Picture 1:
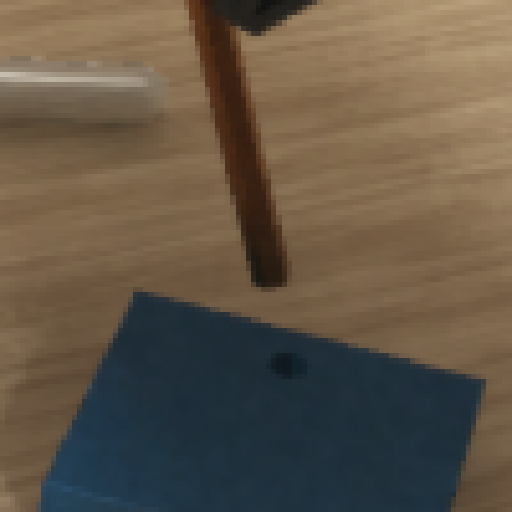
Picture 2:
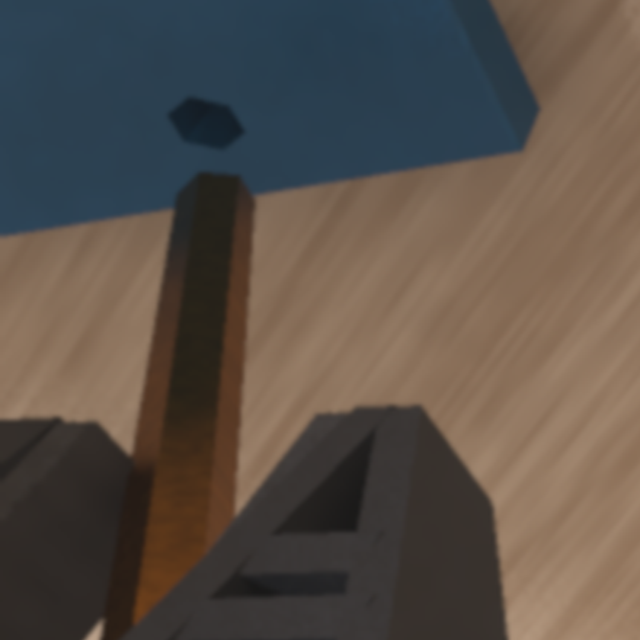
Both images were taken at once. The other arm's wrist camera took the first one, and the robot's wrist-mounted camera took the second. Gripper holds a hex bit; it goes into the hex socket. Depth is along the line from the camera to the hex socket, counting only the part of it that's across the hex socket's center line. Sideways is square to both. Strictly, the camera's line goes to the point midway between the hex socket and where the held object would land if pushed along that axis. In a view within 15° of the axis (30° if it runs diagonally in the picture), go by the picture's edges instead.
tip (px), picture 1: (272, 280)
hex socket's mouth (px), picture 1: (289, 365)
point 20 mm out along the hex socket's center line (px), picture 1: (315, 235)
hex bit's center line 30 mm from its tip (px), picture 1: (224, 74)
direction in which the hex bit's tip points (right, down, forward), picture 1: [0.25, 0.75, 0.61]
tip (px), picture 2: (216, 195)
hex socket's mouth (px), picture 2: (206, 123)
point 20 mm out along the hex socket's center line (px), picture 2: (101, 259)
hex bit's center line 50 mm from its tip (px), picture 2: (174, 554)
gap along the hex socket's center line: 11.3 mm
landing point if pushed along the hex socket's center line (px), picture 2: (267, 124)
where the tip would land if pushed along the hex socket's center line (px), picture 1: (258, 352)

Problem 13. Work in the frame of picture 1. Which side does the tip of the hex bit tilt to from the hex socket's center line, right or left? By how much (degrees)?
right, 19°

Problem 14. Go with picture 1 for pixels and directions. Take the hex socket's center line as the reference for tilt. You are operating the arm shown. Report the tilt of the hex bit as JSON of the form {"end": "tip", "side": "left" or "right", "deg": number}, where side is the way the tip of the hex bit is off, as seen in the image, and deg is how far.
{"end": "tip", "side": "right", "deg": 19}

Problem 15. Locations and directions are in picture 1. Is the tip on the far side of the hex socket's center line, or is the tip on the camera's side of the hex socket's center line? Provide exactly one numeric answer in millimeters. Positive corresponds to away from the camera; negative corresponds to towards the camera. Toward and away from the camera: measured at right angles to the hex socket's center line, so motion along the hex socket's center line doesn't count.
1.4

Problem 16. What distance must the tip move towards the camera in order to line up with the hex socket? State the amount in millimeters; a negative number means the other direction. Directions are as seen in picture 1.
1.4

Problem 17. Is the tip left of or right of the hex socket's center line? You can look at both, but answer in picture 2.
right
